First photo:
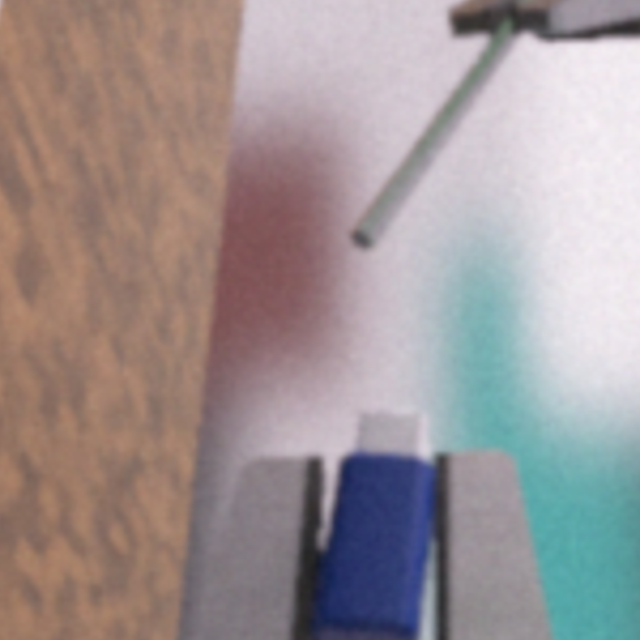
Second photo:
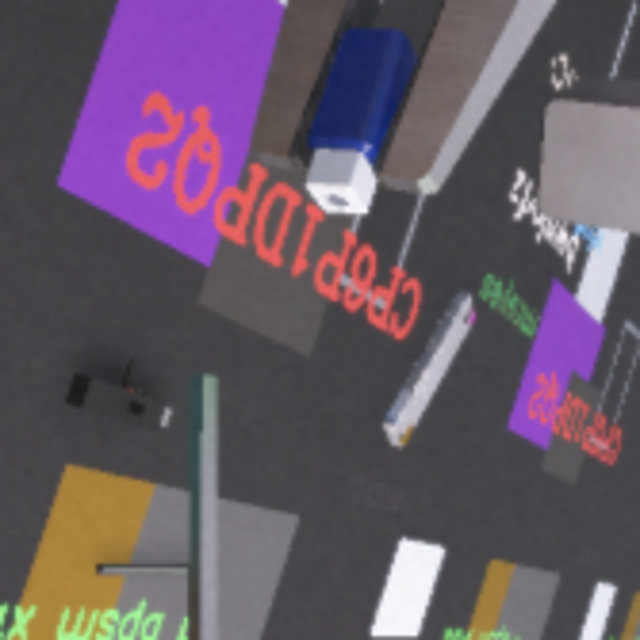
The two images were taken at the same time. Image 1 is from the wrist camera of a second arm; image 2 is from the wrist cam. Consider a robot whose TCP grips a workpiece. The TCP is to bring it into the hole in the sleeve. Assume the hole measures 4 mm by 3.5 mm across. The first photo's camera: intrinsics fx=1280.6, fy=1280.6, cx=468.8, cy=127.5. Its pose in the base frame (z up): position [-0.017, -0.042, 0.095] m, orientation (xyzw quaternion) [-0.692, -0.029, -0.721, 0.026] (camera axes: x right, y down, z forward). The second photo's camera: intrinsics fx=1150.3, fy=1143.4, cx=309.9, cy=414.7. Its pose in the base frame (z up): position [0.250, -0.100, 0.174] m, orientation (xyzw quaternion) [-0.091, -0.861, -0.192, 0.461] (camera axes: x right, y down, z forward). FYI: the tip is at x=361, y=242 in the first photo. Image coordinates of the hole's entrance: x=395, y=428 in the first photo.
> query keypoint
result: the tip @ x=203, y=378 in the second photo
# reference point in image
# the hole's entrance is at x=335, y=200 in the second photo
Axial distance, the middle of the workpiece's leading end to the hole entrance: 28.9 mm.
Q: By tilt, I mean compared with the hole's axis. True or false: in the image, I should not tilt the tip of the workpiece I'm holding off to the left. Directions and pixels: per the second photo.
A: True
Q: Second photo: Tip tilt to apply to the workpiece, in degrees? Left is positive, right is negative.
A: -17.1°
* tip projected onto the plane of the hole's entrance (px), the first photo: x=323, y=444
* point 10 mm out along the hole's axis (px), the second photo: x=313, y=267
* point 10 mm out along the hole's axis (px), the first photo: x=406, y=351
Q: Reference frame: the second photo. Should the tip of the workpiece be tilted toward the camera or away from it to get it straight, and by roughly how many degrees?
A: Toward the camera, 11.7°
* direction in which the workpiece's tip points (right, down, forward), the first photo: [-0.43, 0.63, -0.65]
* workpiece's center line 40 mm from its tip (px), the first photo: x=494, y=53
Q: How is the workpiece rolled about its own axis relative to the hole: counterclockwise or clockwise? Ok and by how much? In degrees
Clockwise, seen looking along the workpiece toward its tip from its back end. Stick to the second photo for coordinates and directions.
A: Can't tell exactly from this view: somewhere between 42.0 degrees clockwise and 4.0 degrees clockwise. A closer look or another angle would help.
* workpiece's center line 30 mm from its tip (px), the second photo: x=203, y=609
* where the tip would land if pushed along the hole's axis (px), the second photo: x=270, y=180
